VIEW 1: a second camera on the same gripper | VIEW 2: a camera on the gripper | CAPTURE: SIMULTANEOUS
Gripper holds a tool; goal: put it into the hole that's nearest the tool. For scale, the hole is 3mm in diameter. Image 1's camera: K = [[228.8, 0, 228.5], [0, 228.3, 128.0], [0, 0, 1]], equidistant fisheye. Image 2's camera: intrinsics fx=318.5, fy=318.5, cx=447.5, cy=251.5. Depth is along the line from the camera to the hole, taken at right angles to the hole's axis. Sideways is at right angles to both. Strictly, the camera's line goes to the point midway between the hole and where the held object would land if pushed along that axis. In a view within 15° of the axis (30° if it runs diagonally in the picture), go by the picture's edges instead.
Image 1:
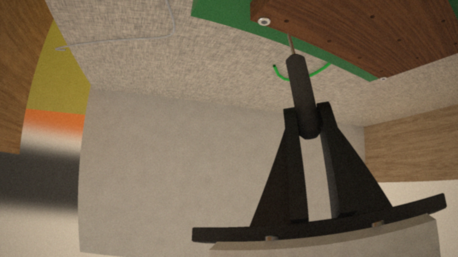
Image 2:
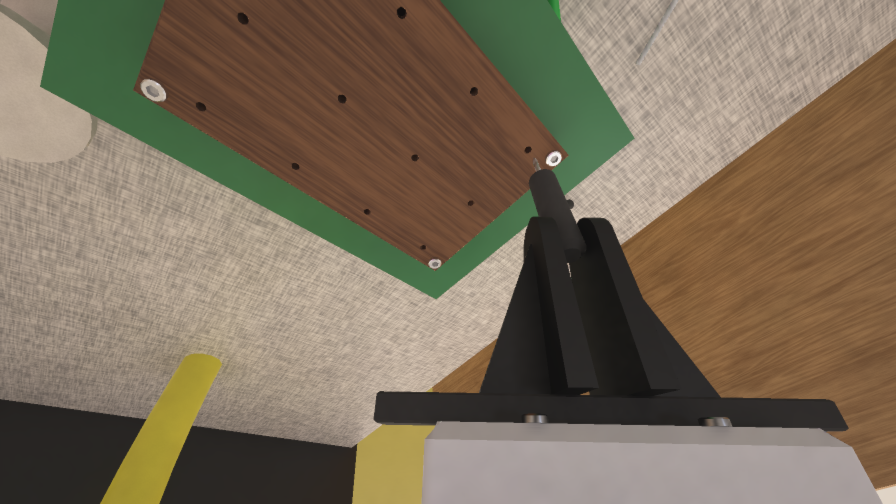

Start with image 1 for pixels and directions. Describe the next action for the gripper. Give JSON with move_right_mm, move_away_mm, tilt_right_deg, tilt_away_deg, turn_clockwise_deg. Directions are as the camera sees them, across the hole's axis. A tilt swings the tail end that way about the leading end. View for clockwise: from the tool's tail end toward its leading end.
{"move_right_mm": -0.1, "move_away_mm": 0.0, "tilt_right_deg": -8, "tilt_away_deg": 4, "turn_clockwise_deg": 0}
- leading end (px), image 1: (288, 32)
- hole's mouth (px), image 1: (286, 21)
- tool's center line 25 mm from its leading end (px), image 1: (298, 72)
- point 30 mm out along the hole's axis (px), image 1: (290, 69)
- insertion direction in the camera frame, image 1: [0.04, -0.98, 0.19]
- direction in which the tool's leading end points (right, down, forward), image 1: [-0.07, -0.95, 0.29]
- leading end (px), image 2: (533, 157)
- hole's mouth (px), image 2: (528, 150)
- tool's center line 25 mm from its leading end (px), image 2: (546, 191)
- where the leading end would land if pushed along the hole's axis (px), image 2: (527, 150)
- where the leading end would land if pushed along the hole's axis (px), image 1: (286, 21)
